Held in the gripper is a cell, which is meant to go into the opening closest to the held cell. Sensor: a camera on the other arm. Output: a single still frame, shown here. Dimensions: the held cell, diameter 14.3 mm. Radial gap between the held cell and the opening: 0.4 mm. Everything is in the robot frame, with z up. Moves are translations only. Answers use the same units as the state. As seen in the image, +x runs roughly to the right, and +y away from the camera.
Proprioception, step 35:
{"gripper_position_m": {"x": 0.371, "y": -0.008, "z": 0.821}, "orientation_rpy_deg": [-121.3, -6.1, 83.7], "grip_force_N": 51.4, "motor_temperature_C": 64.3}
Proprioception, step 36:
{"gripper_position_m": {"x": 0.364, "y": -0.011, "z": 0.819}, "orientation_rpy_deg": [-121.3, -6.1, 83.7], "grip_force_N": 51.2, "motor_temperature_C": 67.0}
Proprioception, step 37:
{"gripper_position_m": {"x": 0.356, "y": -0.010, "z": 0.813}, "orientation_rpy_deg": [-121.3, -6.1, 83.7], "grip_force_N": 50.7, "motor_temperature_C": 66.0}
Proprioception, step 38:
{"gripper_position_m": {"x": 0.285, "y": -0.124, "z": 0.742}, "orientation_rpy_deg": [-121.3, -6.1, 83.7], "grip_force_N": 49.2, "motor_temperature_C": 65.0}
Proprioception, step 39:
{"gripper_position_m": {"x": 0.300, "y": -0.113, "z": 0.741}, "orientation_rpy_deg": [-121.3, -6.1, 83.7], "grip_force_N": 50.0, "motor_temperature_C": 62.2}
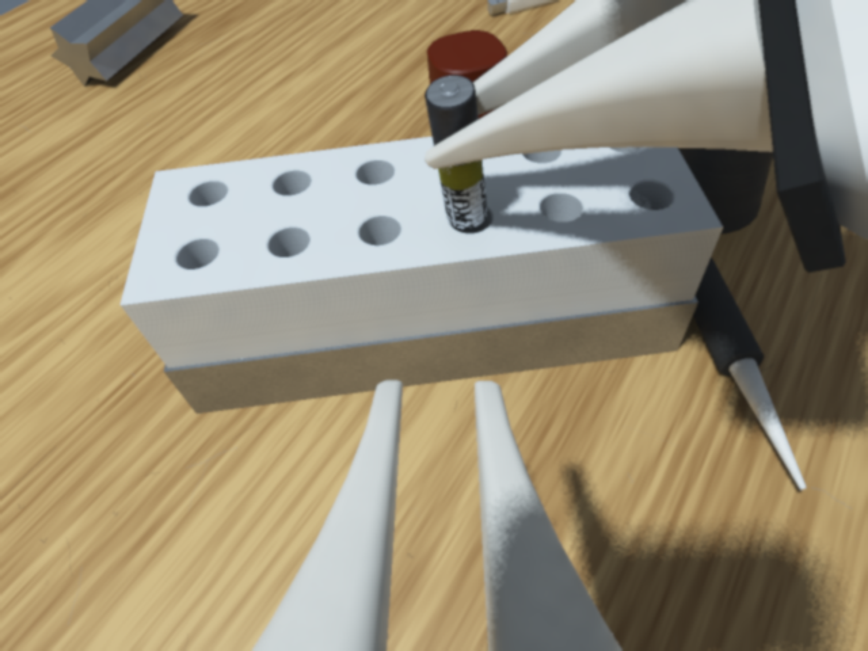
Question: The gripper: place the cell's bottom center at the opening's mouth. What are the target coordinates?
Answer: {"x": 0.301, "y": -0.112, "z": 0.738}
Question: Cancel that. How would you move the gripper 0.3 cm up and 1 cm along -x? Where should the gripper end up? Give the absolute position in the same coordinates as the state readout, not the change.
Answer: {"x": 0.290, "y": -0.113, "z": 0.744}
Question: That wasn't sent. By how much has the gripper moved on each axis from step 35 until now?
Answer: {"x": -0.071, "y": -0.105, "z": -0.080}
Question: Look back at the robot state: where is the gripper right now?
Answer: {"x": 0.300, "y": -0.113, "z": 0.741}
